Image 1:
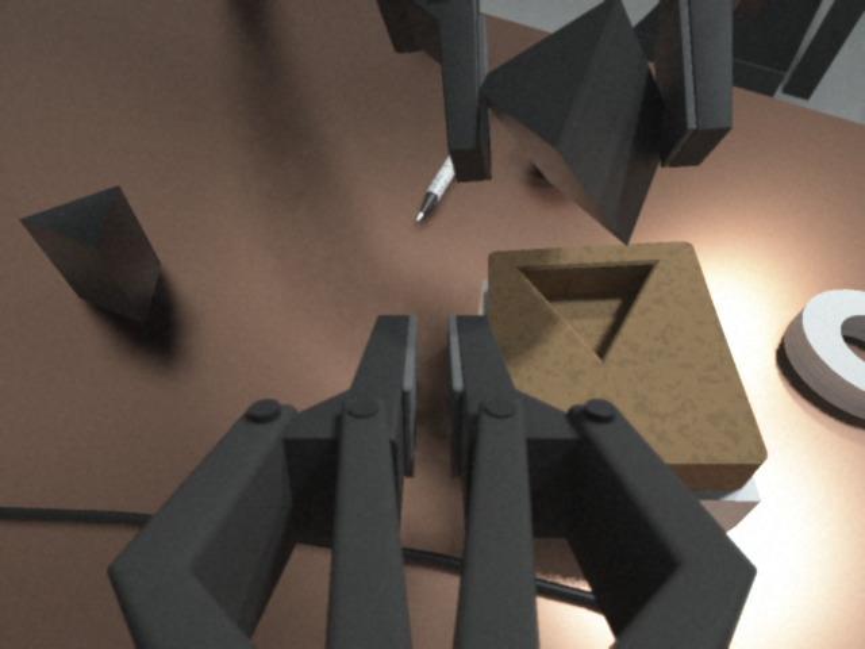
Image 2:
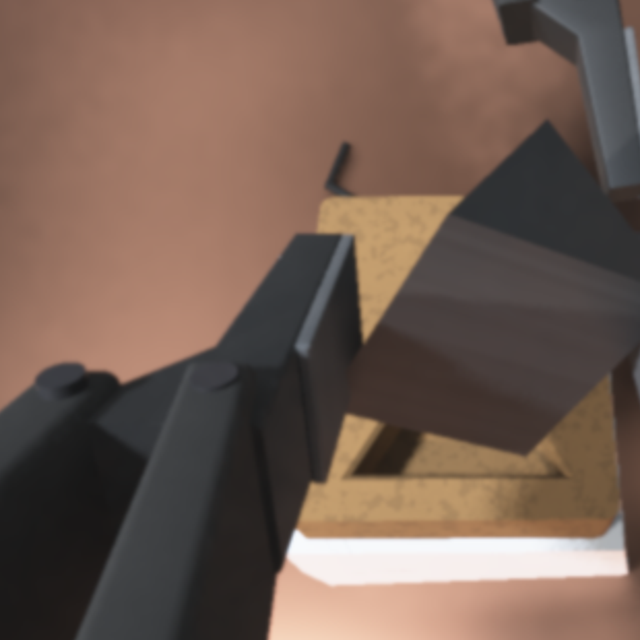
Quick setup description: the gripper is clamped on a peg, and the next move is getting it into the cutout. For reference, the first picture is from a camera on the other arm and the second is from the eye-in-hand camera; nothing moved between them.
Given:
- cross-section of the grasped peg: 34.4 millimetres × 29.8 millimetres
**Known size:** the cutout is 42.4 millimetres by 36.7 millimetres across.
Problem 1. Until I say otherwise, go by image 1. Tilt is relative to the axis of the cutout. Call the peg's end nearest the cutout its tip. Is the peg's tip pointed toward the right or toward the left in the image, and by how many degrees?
Toward the right, 24°
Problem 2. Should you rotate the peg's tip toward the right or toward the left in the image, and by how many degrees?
Toward the left, 24°
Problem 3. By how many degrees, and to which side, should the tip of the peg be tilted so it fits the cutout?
24° to the left
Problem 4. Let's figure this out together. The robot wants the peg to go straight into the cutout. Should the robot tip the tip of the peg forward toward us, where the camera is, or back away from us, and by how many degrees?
Forward toward us, 22 degrees.
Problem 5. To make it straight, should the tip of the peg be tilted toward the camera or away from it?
The tip should be tilted 22° toward the camera.
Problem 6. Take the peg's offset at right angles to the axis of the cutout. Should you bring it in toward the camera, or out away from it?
In toward the camera
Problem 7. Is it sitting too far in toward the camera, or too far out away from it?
Too far out away from it
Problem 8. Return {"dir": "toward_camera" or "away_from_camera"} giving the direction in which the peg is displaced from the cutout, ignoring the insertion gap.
{"dir": "away_from_camera"}
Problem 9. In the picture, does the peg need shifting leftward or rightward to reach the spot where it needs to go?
It needs shifting leftward.
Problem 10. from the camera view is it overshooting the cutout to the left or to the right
to the right
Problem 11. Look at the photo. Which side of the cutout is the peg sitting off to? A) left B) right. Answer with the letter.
B
